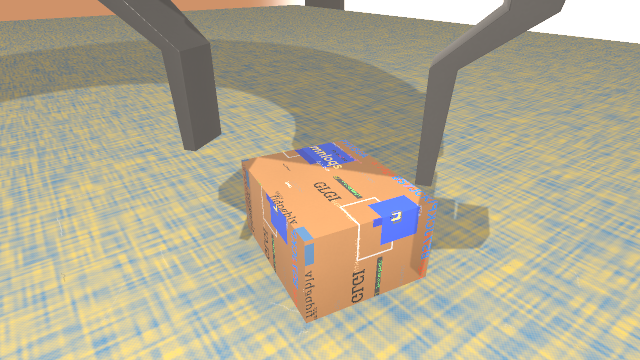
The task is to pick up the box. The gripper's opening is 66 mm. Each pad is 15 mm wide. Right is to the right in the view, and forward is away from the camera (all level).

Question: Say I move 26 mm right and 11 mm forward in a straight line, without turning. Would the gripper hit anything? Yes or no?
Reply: No
